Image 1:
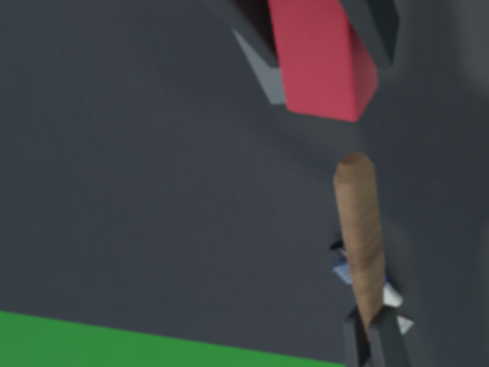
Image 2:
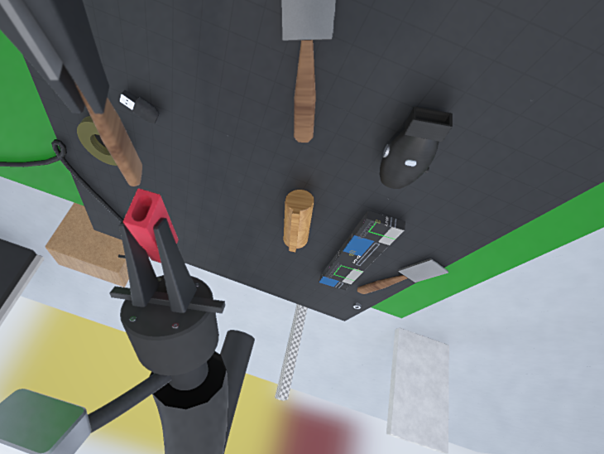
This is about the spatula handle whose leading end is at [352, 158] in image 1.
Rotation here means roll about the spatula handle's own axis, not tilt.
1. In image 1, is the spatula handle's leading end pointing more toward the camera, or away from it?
Toward
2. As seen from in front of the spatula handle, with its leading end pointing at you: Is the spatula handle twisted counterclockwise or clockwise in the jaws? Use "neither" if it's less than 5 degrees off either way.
neither
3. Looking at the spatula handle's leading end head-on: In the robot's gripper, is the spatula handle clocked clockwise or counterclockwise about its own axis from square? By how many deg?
0 degrees
